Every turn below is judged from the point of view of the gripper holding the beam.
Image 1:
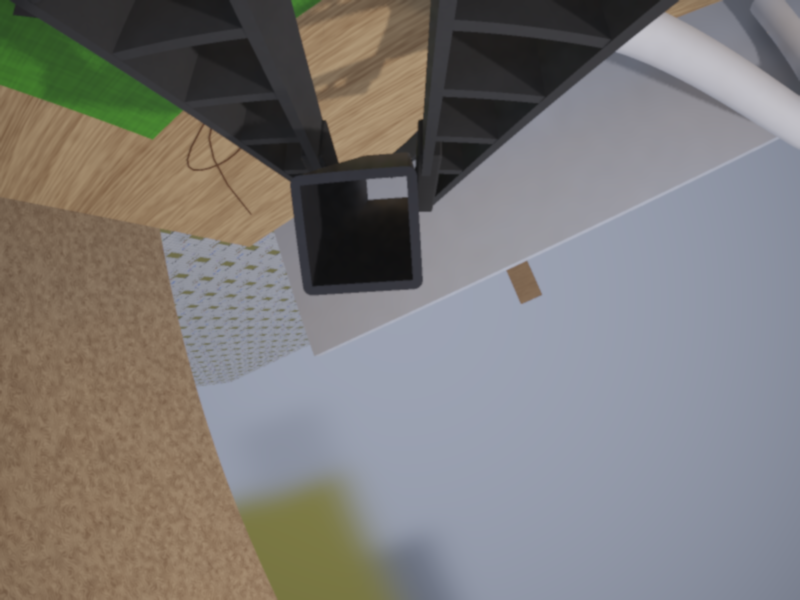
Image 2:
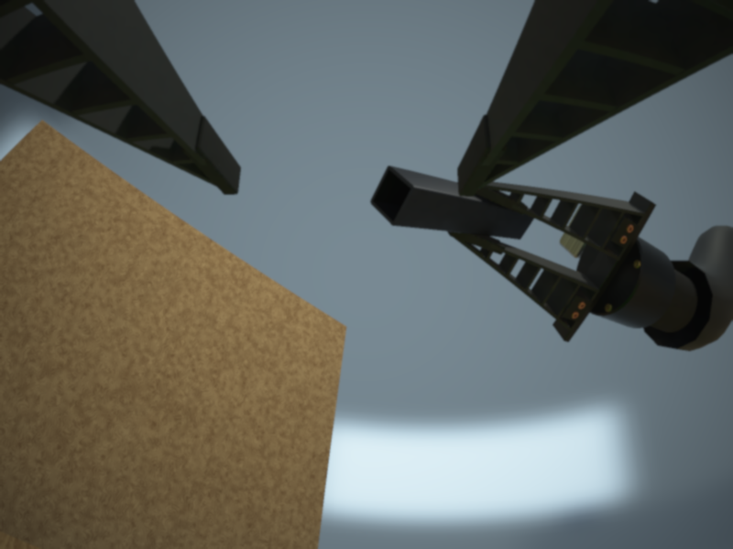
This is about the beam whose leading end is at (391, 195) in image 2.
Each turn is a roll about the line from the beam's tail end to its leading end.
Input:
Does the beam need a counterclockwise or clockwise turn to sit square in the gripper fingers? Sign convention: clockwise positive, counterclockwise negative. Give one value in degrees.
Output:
4.6
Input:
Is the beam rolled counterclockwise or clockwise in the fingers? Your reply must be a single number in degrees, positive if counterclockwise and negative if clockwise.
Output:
4.6
